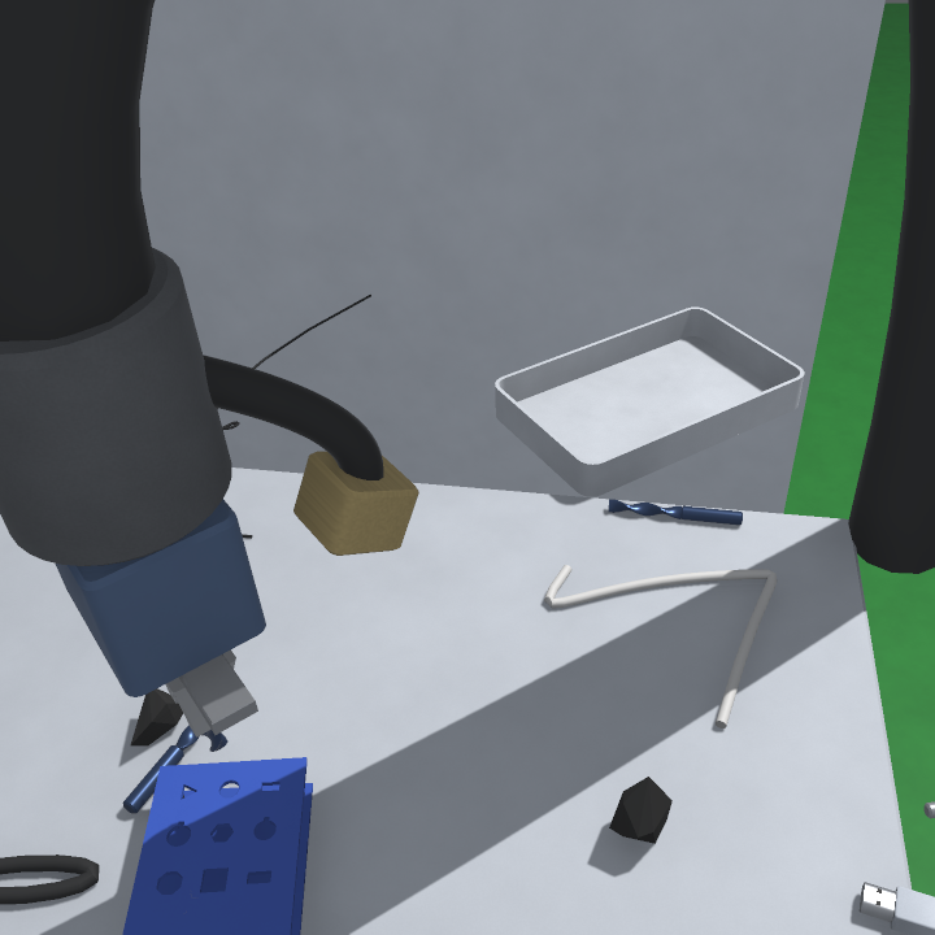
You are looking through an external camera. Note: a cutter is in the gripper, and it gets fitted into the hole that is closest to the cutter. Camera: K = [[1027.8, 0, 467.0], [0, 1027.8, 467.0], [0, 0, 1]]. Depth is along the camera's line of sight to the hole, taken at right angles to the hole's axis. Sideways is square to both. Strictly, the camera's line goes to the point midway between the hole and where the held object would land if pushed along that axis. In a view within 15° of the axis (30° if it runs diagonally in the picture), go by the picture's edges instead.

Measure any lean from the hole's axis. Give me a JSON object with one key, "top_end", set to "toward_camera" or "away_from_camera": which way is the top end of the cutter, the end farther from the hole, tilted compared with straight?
{"top_end": "toward_camera"}
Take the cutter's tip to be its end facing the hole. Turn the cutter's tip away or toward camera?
toward
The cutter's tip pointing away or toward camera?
away
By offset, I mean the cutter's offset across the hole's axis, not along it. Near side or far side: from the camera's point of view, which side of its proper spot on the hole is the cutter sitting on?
Near side
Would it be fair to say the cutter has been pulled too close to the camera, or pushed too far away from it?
pulled
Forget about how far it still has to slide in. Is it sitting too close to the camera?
Yes
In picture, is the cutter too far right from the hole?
Yes
